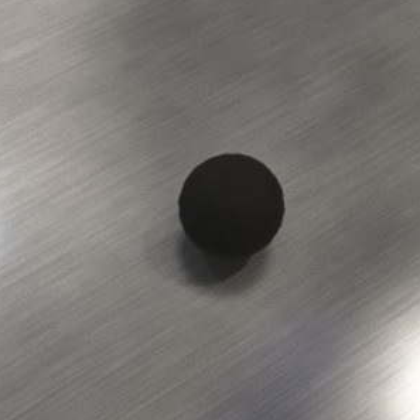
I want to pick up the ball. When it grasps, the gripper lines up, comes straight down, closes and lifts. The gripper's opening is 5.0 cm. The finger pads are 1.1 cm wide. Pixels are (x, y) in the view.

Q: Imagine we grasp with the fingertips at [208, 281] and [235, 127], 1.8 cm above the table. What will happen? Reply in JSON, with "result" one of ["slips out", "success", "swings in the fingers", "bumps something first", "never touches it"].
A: {"result": "success"}
